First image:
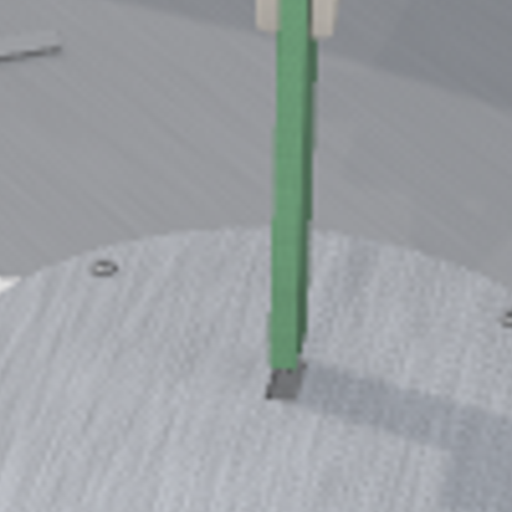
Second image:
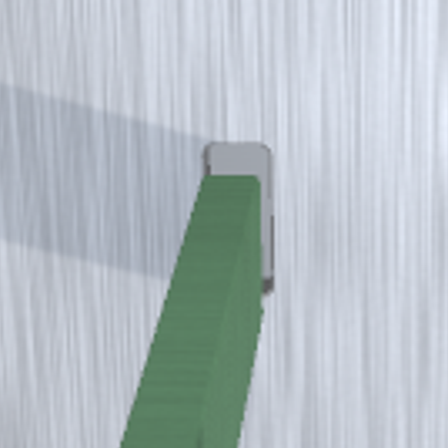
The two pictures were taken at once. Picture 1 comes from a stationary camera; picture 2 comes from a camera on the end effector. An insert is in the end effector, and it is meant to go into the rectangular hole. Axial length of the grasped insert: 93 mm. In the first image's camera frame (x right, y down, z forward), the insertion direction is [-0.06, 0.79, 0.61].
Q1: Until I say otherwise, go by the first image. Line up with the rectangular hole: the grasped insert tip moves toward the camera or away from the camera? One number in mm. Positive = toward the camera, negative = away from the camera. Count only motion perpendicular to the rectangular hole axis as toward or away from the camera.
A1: 0.3
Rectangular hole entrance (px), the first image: [286, 378]
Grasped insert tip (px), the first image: [287, 351]
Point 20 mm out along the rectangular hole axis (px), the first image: [289, 293]
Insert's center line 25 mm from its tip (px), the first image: [291, 241]
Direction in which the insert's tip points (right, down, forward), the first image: [-0.06, 0.79, 0.61]
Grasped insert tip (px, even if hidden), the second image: [233, 246]
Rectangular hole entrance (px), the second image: [238, 221]
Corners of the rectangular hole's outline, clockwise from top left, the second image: [204, 146], [268, 146], [272, 294], [209, 294]
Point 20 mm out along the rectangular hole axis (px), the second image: [220, 294]
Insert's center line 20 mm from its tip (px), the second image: [214, 325]
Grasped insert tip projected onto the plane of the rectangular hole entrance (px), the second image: [238, 224]
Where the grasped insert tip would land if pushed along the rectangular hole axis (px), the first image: [286, 377]
